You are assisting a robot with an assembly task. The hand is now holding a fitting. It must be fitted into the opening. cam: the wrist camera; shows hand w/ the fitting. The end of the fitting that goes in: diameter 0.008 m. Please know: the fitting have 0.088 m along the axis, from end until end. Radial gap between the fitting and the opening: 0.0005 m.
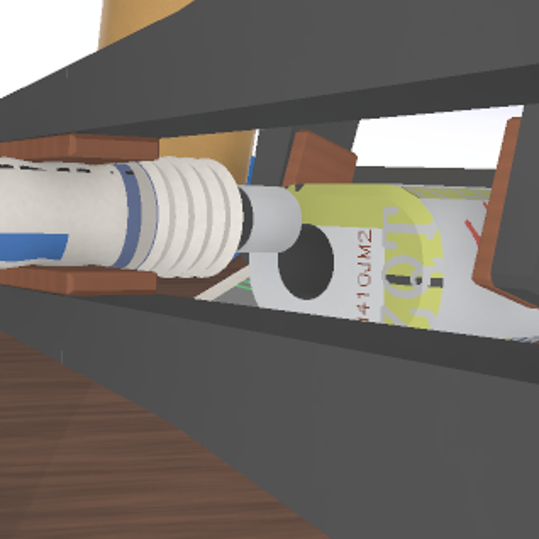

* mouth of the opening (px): [305, 261]
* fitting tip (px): [278, 219]
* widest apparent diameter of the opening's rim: 77 px
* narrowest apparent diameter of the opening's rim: 56 px
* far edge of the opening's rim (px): [277, 260]
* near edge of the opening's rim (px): [334, 262]
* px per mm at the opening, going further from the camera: 6.3
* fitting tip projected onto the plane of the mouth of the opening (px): [279, 219]
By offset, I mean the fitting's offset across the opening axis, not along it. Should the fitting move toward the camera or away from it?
toward
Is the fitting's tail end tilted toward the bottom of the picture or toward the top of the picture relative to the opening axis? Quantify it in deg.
0°
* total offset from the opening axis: 6.5 mm
